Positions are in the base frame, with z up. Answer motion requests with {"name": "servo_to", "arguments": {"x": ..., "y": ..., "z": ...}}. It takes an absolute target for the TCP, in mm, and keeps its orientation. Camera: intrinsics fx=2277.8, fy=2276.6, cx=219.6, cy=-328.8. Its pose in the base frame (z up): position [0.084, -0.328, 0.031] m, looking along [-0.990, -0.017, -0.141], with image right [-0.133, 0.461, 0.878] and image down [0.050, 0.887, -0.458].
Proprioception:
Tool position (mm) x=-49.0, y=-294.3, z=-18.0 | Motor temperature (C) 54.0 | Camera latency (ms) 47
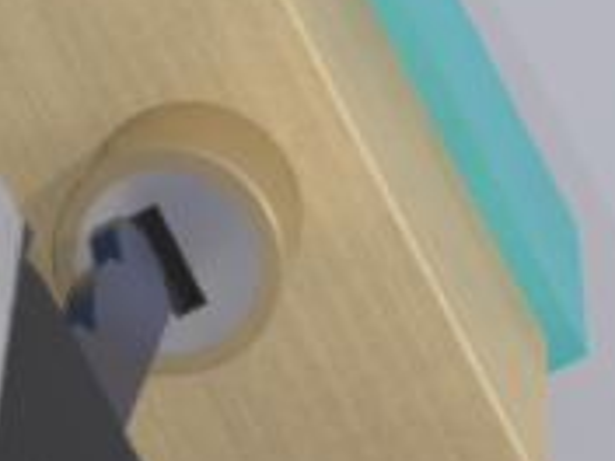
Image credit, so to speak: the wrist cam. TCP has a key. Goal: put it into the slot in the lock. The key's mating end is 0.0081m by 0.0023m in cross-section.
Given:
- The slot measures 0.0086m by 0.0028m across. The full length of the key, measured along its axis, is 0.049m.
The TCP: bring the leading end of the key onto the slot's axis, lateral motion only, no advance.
{"name": "servo_to", "arguments": {"x": -49.0, "y": -292.5, "z": -17.1}}
